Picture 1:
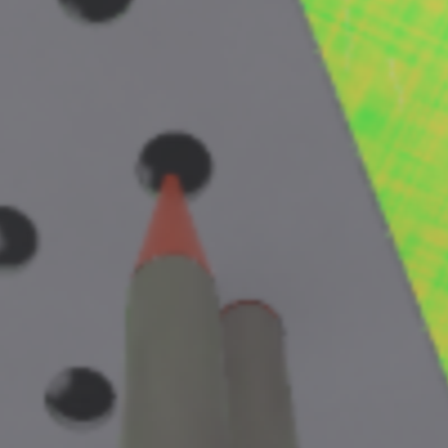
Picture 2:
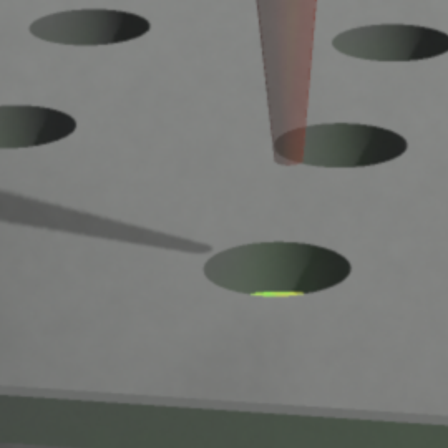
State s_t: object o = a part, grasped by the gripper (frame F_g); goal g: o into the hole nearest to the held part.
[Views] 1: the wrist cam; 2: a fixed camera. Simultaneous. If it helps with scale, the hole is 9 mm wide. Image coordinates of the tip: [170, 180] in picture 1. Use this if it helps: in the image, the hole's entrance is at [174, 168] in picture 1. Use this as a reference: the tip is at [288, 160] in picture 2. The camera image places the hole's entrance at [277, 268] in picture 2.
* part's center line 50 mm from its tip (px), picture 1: [173, 344]
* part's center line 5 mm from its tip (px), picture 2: [287, 81]
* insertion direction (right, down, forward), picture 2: [0.00, 0.91, 0.40]
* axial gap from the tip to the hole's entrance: 0.007 m
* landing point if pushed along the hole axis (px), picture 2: [289, 268]
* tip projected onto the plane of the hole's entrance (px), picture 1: [171, 163]
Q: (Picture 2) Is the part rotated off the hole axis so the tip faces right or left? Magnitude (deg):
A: right, 0.3 deg
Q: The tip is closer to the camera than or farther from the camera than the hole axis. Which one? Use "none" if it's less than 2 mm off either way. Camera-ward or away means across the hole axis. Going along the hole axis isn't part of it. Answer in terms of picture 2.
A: none
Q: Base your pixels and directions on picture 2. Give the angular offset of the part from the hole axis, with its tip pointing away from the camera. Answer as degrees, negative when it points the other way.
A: 0.5
